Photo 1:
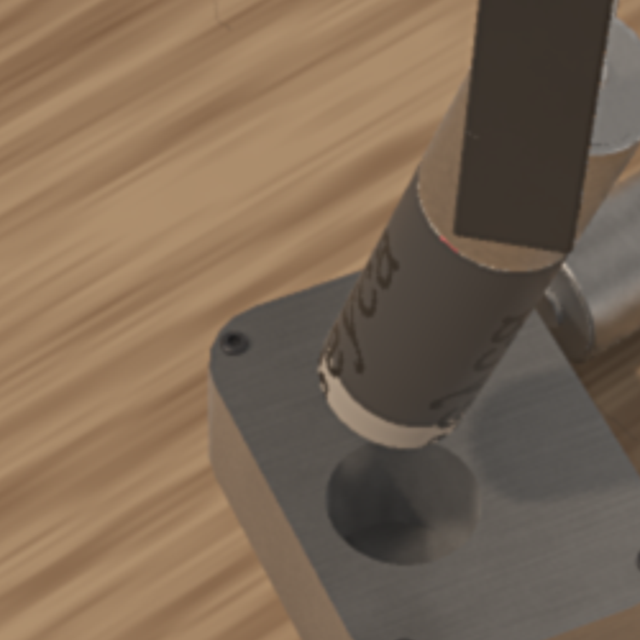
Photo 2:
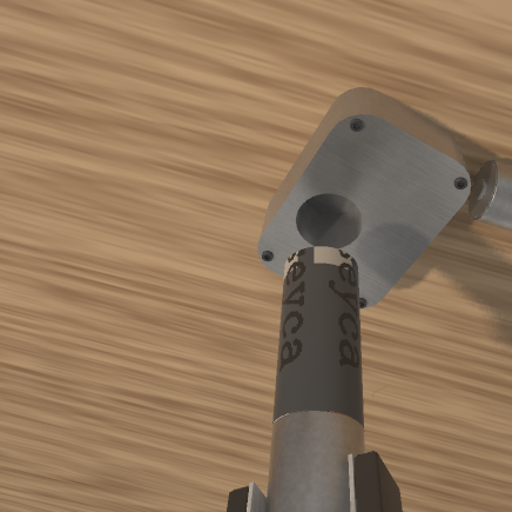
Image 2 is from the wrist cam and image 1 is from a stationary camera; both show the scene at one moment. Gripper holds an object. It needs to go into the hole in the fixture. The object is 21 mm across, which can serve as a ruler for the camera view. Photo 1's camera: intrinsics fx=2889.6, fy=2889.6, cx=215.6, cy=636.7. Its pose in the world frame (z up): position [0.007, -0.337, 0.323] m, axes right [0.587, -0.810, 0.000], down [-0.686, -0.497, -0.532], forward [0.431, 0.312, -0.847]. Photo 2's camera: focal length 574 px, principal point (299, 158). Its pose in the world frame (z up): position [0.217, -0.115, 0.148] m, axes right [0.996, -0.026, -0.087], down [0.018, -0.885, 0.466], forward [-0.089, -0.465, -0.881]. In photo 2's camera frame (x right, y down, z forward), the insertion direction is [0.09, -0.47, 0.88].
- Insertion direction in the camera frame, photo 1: [0.00, 0.53, 0.85]
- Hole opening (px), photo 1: (403, 500)
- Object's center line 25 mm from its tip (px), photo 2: (319, 349)
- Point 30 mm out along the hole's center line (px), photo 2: (324, 282)
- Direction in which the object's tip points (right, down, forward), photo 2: [0.04, -0.68, 0.73]
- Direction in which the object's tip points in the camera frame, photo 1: [-0.23, 0.41, 0.88]

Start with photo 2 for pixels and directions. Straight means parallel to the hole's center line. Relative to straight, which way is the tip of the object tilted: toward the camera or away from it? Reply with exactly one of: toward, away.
toward

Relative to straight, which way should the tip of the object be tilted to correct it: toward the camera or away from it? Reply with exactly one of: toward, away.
away
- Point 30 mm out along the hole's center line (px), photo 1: (416, 369)
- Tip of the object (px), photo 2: (321, 268)
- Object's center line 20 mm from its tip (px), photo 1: (439, 302)

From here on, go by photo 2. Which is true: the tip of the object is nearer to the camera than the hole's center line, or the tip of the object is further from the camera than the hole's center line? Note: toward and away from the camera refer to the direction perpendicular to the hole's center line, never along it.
Nearer

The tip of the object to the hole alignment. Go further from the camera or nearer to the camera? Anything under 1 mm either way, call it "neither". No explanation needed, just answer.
Further

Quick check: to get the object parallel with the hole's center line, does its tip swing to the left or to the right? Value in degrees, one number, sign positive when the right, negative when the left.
3
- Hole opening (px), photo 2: (329, 222)
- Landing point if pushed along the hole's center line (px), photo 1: (384, 496)

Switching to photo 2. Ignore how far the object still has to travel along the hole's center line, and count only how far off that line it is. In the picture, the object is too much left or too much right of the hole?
Too much left

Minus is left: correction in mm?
1 mm
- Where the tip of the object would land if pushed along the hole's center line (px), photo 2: (325, 215)
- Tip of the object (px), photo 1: (394, 379)

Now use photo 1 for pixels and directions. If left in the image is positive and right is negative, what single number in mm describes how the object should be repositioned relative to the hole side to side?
-3 mm

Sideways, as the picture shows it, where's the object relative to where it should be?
Too far left
